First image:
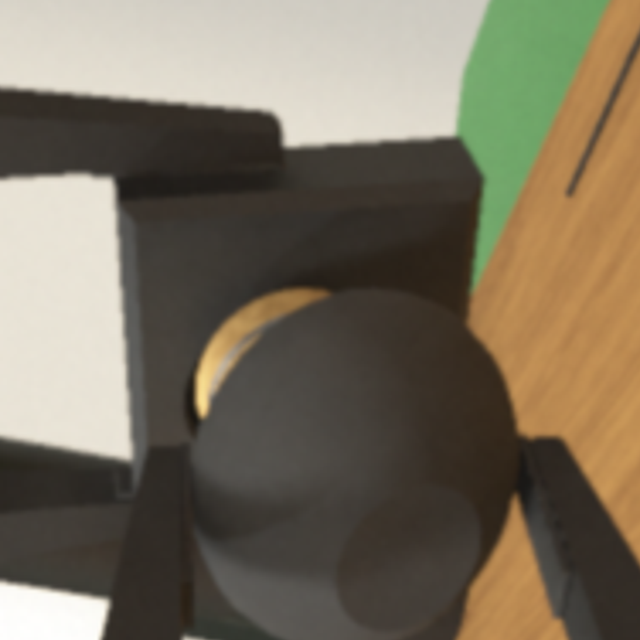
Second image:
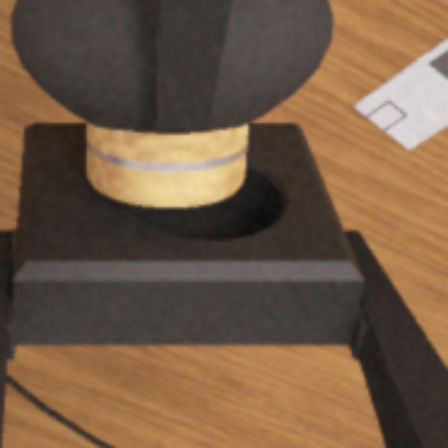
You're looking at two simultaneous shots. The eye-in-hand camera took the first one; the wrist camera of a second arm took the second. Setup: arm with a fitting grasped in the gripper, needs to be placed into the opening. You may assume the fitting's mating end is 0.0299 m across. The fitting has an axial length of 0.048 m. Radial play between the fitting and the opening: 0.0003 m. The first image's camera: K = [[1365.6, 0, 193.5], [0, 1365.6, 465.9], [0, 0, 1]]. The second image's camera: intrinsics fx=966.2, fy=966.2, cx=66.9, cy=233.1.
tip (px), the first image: (284, 369)
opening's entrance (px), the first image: (282, 398)
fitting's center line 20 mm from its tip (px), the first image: (331, 441)
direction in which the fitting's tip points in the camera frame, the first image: [-0.29, -0.58, 0.77]
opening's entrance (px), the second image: (203, 192)
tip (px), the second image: (164, 179)
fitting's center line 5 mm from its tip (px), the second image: (165, 154)
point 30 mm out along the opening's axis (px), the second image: (217, 47)
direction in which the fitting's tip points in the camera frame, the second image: [0.01, 0.92, 0.40]
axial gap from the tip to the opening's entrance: 3.0 mm
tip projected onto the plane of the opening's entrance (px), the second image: (164, 192)
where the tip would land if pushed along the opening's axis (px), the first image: (282, 359)
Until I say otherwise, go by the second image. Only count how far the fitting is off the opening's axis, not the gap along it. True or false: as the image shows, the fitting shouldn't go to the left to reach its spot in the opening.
True
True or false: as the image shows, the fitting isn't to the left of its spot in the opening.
False
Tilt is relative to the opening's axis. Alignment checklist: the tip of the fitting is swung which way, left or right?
right
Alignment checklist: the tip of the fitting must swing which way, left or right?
left
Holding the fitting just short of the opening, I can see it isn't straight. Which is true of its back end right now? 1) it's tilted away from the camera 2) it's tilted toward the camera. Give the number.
1
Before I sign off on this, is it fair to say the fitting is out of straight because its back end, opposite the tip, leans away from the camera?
Yes
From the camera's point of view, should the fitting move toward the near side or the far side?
Toward the far side.
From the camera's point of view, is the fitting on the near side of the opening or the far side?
The near side.
